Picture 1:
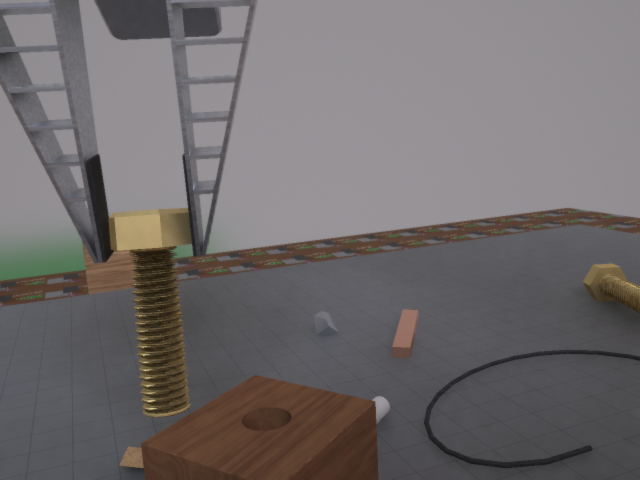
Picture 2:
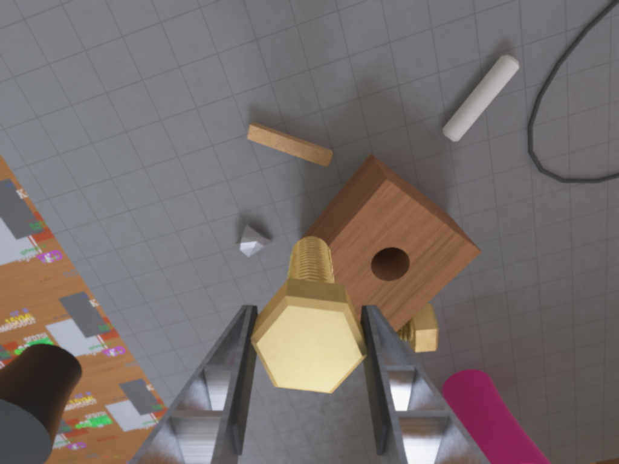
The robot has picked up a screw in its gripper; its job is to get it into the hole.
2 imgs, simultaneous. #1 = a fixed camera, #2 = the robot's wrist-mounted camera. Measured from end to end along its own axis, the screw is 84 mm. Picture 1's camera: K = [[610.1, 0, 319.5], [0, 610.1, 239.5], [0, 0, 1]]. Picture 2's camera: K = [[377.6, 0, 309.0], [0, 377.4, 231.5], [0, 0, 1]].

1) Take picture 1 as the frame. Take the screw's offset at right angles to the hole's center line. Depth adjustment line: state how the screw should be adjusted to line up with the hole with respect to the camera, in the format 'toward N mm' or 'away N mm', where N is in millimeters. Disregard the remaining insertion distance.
toward 13.2 mm

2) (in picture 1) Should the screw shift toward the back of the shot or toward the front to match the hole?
Toward the front

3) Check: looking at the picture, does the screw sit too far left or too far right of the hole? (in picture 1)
Too far left

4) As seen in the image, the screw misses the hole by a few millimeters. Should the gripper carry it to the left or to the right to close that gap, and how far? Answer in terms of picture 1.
To the right, 40.5 mm

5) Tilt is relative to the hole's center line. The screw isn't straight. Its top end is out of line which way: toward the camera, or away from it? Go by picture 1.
away
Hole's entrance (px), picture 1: (266, 418)
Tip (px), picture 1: (166, 410)
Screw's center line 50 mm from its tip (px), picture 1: (156, 292)
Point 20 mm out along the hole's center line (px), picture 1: (263, 373)
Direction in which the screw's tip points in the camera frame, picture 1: [0.07, 1.00, 0.05]
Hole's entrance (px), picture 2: (390, 264)
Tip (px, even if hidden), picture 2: (311, 254)
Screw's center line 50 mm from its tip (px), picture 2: (310, 298)
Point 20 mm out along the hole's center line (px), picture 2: (398, 285)
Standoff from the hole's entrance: 3.7 mm
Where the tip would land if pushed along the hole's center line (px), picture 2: (310, 250)
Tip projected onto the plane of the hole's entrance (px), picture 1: (167, 418)
